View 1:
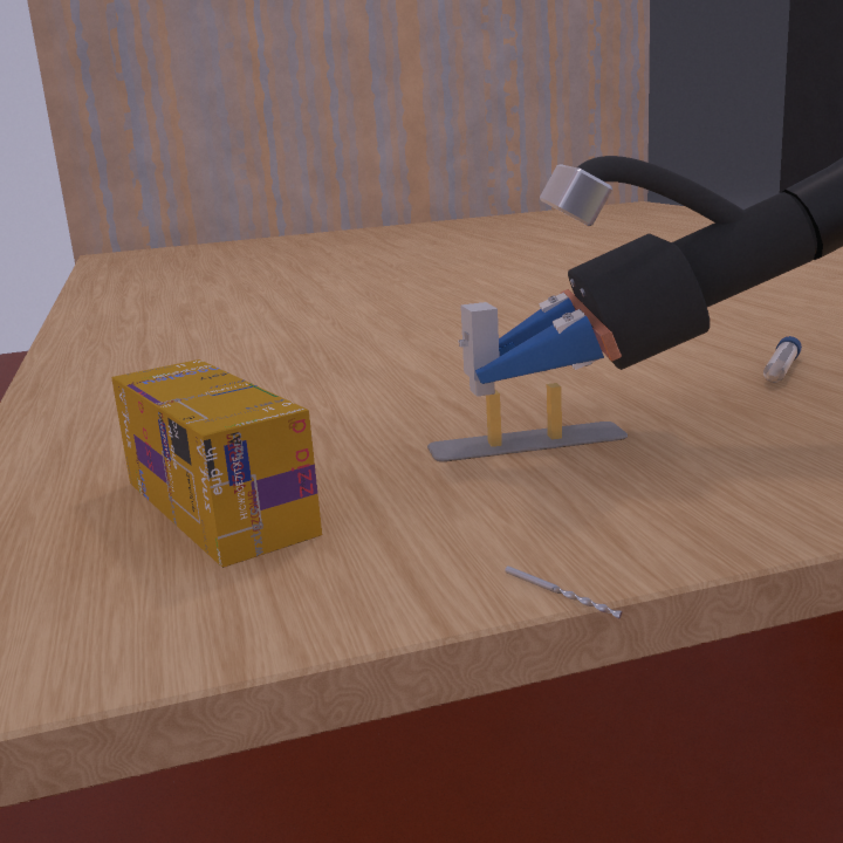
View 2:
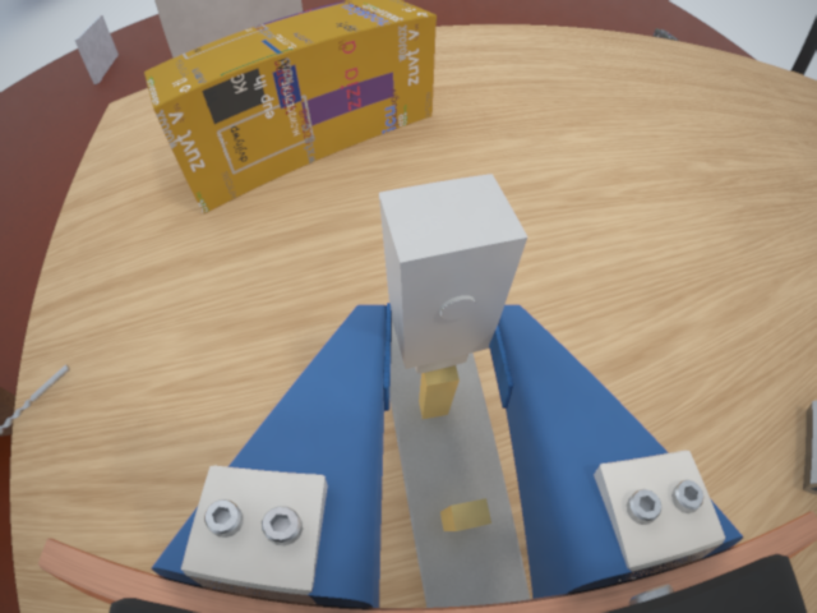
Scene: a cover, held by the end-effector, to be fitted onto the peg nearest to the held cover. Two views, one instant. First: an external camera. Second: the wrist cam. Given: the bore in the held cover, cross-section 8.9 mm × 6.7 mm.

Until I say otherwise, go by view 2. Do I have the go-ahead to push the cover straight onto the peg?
No. Twist the cover 4 degrees clockwise, as seen from its top. Shift the cover 2.1 mm to the right and 5.9 mm toward the viewer. Then push it straight on.
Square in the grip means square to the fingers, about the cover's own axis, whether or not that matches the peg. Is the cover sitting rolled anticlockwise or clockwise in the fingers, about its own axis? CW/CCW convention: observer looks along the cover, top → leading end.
anticlockwise
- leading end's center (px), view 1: (482, 392)
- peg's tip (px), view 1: (492, 392)
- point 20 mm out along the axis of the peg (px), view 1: (491, 359)
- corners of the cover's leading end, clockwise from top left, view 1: (469, 390), (488, 387), (495, 394), (476, 396)
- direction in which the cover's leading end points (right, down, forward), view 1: [0.06, 0.94, 0.32]
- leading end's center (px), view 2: (436, 349)
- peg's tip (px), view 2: (440, 371)
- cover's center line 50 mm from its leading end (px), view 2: (450, 220)
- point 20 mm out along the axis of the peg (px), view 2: (447, 337)
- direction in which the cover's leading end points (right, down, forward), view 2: [0.02, 0.52, 0.85]
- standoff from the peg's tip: 0.6 mm
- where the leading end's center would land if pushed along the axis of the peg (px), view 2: (436, 350)
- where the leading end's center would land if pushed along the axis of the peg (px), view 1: (482, 393)
